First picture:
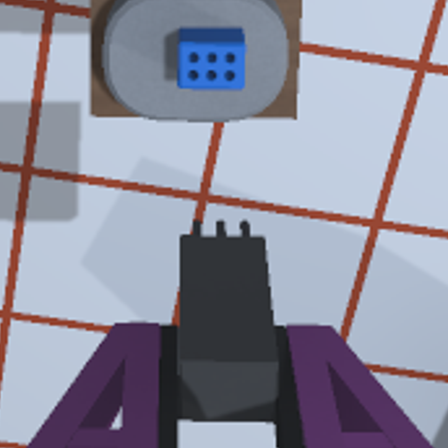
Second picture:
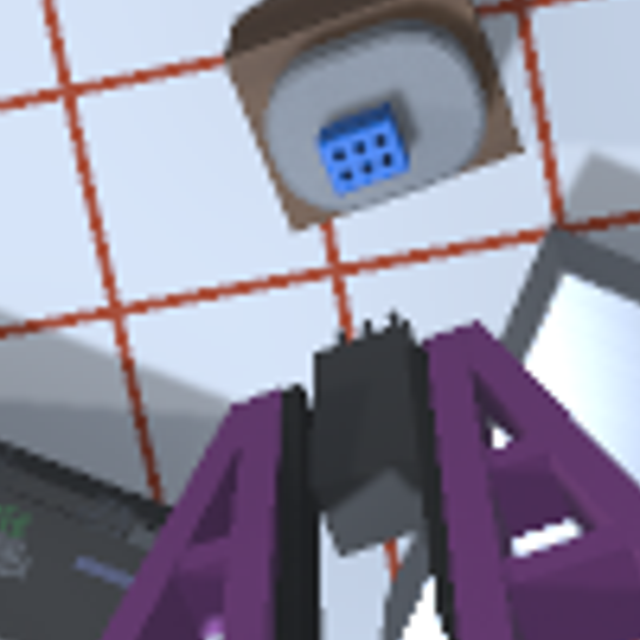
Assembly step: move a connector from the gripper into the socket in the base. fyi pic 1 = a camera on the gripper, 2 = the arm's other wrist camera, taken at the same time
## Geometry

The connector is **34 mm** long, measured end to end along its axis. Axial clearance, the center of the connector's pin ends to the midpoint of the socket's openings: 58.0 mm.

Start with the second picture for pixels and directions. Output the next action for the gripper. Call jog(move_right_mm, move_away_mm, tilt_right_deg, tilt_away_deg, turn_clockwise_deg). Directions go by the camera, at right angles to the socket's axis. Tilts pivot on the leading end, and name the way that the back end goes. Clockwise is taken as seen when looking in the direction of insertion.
jog(-0.1, -0.1, 0, 0, 0)
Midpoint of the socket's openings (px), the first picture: [211, 67]
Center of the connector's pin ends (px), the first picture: [220, 234]
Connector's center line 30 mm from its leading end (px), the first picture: [226, 370]
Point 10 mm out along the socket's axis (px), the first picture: [212, 90]
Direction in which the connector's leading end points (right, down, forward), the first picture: [0.02, -0.45, 0.90]
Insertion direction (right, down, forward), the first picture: [0.02, -0.45, 0.90]
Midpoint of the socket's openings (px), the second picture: [363, 158]
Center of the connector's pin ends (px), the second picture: [372, 337]
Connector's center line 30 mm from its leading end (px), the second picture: [378, 482]
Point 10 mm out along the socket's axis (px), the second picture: [364, 182]
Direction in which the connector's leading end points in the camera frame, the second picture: [0.03, -0.36, 0.93]
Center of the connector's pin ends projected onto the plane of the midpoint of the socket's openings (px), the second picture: [365, 159]
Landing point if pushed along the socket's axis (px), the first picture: [211, 65]
